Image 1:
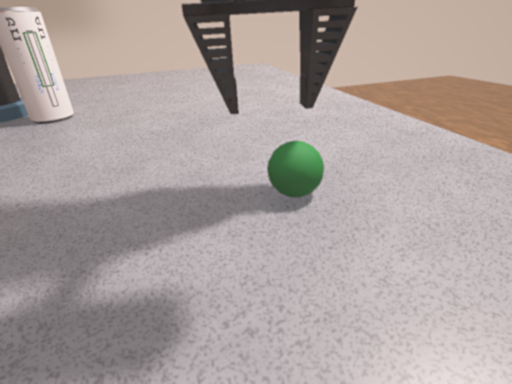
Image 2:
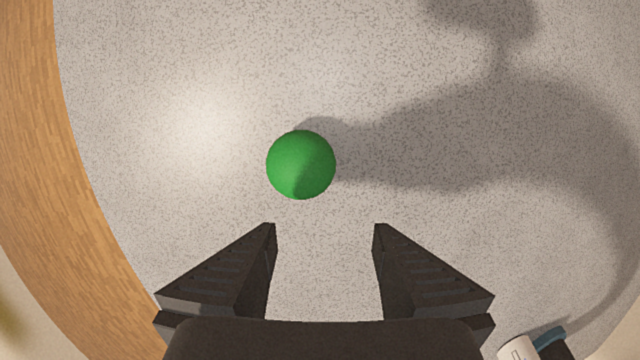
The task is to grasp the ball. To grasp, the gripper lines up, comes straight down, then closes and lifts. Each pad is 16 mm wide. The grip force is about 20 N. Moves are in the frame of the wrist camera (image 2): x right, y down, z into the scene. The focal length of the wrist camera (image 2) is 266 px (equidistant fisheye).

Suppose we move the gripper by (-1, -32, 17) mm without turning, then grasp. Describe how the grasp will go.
A finger hits the ball on the way in.

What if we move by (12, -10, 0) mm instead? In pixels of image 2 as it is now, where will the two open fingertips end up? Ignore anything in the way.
(303, 215) and (398, 215)

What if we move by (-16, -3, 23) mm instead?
(253, 221) and (332, 222)
